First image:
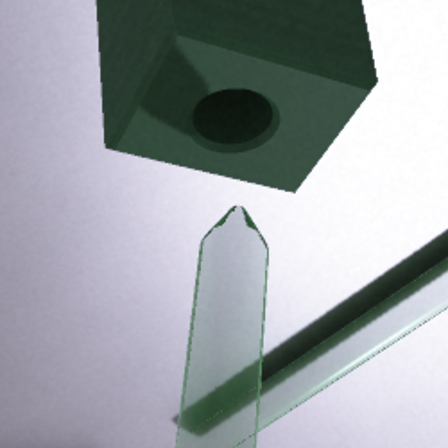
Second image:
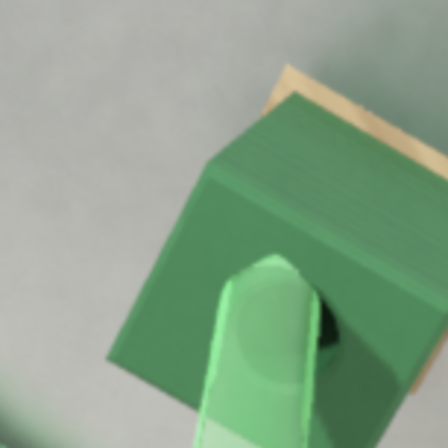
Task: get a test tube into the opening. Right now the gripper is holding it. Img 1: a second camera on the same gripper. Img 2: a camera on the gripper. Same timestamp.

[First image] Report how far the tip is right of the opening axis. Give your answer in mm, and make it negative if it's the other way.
-0.8

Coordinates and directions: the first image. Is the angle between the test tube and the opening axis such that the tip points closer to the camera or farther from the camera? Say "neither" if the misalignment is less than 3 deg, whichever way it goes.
farther

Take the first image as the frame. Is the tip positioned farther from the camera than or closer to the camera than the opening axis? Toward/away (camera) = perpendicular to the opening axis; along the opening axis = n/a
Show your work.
The first image: tip at (238, 211), opening at (233, 121)
The second image: tip at (275, 265), opening at (285, 336)
Let g be the gap along the axis, d the offset away from the first image's camera, and s the offset to the right in the first image
s ≈ -0.8 mm
In the first image it looks 11.2 mm out along the axis: 0.75 g + 0.67 d = 11.2
In the second image it looks -4.6 mm out along the axis: 0.35 g - 0.76 d + 0.55 s = -4.6
Solving: g = 7.1 mm, d = 8.8 mm
=> farther

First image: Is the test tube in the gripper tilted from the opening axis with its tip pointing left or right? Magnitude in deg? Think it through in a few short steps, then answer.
Tip at (238, 211)
30 mm back along its center line: (222, 381)
If it were straight, that would be at (262, 416)
The difference has a component of 35.2 px left
At about 8.78 px/mm, that's 35.2 / 8.78 = 4.0 mm
Its back end leans asin(4.0 / 30) = 8° that way, so its tip points right
=> right, 8 deg
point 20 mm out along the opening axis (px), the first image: (249, 252)
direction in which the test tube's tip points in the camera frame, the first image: [0.01, -0.74, 0.67]
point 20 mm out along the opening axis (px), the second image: (237, 403)
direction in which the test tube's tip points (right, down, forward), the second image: [0.01, -0.54, 0.84]
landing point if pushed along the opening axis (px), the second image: (291, 246)
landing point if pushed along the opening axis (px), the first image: (232, 168)

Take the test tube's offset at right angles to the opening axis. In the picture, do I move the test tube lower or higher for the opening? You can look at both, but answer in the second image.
Move it lower in the picture.

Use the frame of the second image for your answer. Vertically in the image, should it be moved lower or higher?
Lower
